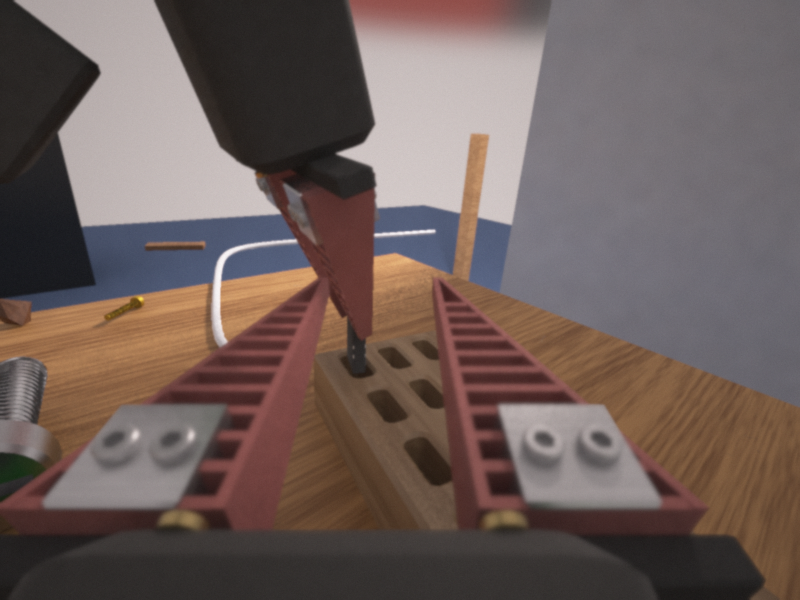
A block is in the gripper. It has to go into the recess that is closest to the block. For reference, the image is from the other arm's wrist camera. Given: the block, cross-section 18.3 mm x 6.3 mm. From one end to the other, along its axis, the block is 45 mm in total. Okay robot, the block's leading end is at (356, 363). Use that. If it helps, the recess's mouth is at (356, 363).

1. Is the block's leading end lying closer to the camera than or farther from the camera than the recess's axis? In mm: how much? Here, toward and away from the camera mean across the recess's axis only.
closer, 1.7 mm
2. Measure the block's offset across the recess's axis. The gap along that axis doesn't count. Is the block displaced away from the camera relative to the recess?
No
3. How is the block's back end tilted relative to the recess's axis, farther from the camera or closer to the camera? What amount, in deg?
closer, 0.2°
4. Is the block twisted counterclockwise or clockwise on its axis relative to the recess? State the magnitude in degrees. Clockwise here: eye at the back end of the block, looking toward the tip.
clockwise, 12.0°
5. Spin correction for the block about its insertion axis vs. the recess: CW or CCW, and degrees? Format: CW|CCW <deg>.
CCW 12.0
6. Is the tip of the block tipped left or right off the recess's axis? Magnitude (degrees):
right, 1.2°
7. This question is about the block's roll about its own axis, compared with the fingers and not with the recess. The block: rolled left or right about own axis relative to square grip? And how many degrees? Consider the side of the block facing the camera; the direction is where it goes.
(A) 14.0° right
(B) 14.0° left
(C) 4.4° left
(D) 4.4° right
B
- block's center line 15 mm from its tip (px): (356, 336)
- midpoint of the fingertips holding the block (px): (355, 324)
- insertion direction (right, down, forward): [-0.07, 0.92, 0.38]
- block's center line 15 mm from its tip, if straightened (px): (356, 336)
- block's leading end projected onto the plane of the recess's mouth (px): (355, 365)
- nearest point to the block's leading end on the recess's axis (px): (356, 361)
